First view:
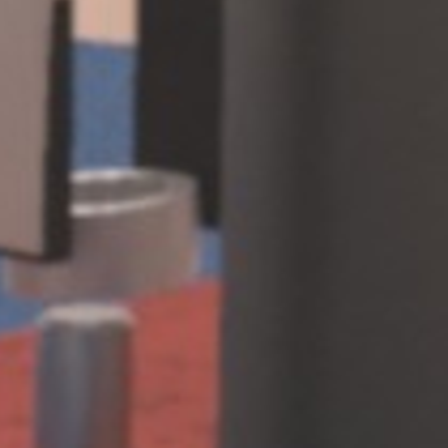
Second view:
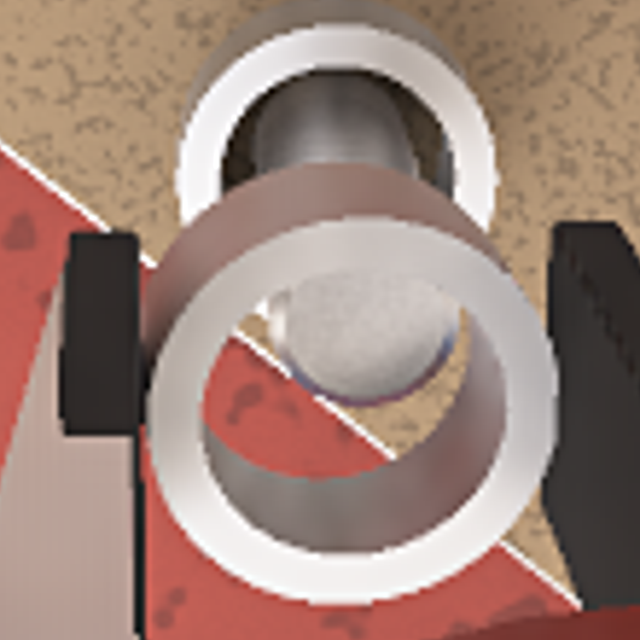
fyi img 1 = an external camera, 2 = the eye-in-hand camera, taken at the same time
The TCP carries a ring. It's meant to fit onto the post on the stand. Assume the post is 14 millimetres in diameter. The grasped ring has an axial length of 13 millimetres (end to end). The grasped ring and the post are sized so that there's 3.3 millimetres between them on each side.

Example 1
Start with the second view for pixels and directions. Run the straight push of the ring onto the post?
No. Swing the ring's tail end 5° left and 2° towards the camera, pivoting on its leading end. Move the ring 3.0 mm right. Then guide it straight on.
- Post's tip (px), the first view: (86, 313)
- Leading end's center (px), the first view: (103, 279)
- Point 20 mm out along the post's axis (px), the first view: (90, 175)
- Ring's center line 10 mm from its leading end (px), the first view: (99, 211)
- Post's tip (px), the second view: (365, 323)
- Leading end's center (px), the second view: (326, 346)
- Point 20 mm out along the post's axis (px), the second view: (385, 424)
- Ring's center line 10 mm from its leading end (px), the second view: (348, 399)
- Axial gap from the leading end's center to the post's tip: 4.5 mm
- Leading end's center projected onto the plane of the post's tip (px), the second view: (323, 325)
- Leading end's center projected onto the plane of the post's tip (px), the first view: (102, 310)
